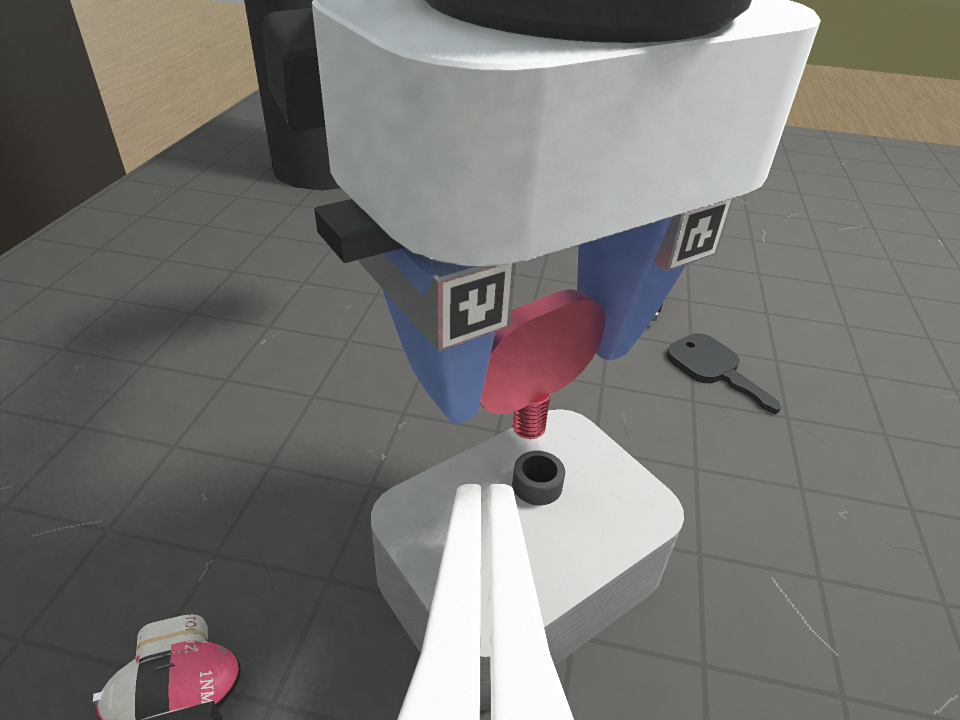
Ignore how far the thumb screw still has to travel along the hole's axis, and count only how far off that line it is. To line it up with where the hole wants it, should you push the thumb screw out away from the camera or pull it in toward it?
Pull in
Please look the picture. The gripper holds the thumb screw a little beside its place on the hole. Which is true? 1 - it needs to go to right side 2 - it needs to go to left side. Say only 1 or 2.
1
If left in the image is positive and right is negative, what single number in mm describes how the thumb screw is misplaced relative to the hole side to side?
+4.8 mm
